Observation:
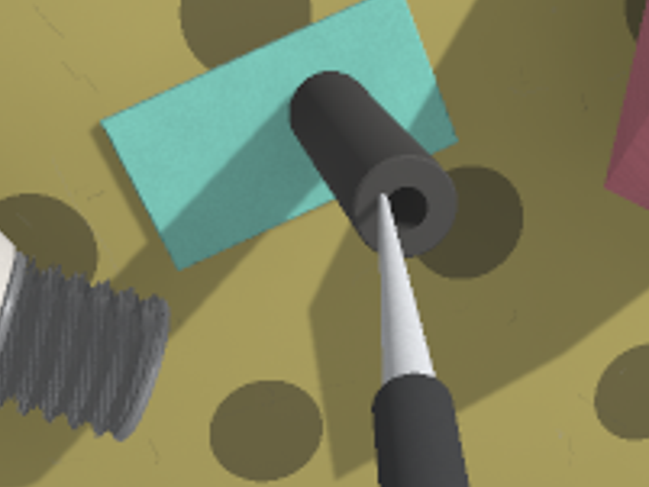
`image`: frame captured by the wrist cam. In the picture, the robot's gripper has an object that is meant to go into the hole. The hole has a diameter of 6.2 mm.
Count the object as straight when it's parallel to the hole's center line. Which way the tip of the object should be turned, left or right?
It should be turned to the left.
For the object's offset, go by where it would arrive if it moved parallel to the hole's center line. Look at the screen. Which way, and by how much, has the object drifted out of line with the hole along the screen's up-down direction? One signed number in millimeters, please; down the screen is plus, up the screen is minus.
-1.8 mm
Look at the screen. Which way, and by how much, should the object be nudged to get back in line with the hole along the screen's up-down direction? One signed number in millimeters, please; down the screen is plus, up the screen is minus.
+1.8 mm
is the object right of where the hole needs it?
no
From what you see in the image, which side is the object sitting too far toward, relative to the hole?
The left
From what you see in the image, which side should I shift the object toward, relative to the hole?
The right
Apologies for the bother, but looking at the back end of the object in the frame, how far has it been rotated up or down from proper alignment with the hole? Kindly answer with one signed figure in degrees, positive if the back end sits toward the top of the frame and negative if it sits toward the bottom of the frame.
-6.7°
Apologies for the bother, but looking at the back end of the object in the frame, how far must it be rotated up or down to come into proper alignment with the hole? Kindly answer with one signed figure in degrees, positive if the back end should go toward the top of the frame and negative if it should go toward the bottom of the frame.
+6.7°
